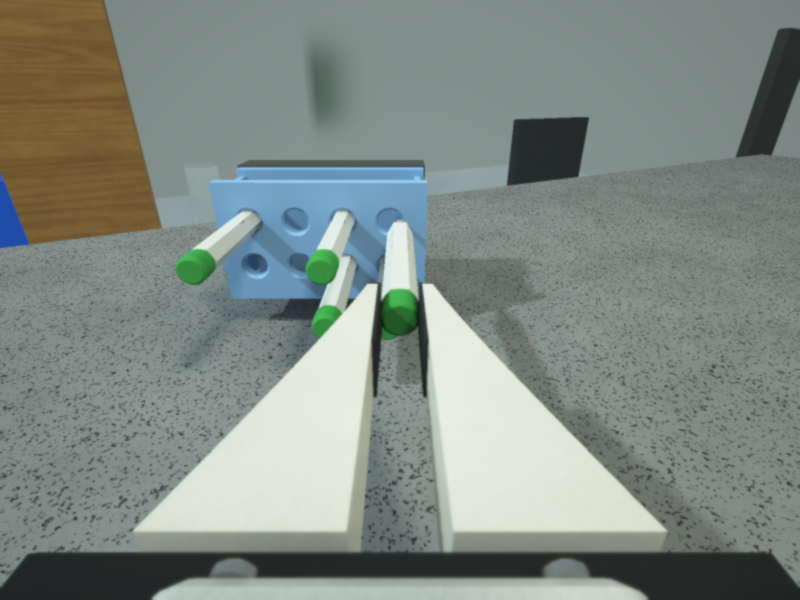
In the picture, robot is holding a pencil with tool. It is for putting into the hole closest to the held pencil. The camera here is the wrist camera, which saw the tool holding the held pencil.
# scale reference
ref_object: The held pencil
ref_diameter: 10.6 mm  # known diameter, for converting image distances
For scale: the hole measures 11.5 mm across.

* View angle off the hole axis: 15.8°
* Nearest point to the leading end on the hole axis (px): (389, 222)
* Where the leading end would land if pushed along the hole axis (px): (400, 219)
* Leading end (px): (399, 219)
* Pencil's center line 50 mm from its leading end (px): (399, 257)
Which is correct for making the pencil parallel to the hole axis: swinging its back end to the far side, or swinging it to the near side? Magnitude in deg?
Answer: 0.0°
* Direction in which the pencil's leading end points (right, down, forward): [0.00, -0.44, 0.90]
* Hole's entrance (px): (389, 222)
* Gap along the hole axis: 0 mm
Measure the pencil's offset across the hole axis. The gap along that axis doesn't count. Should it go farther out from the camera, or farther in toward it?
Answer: Farther out from the camera, 1 mm.
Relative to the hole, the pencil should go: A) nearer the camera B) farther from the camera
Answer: B
